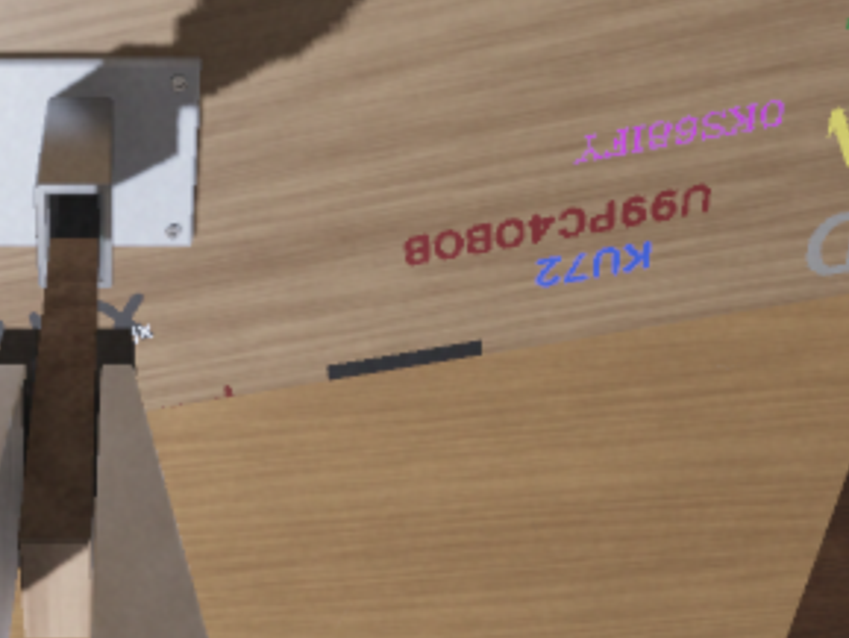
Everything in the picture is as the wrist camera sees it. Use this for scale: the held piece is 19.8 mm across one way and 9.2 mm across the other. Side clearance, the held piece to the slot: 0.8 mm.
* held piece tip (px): (75, 278)
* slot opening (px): (74, 238)
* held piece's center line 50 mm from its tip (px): (62, 488)
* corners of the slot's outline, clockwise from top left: (48, 196), (98, 196), (99, 278), (51, 278)
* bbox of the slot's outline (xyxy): [48, 196, 99, 278]
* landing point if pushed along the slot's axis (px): (78, 221)
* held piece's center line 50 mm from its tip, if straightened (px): (62, 488)
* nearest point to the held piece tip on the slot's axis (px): (70, 296)
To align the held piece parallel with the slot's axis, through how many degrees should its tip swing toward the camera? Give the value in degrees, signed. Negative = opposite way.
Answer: 0
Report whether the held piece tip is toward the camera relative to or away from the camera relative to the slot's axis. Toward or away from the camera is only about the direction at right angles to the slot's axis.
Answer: toward
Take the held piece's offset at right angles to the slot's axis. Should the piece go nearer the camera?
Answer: No
